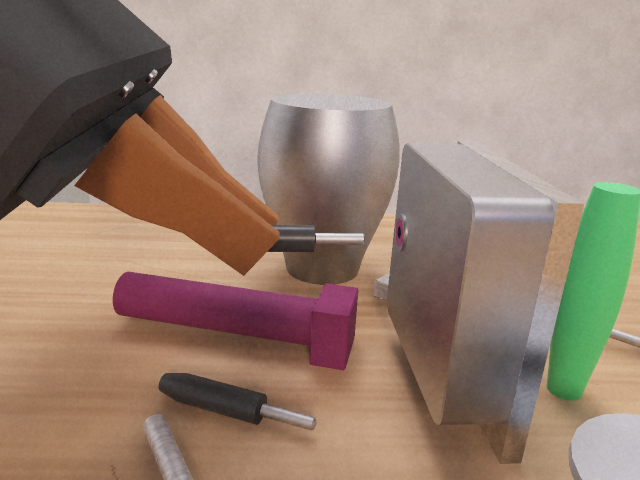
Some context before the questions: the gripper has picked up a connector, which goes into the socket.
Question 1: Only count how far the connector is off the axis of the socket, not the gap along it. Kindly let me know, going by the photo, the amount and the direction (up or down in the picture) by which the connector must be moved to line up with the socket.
Up, 2 mm
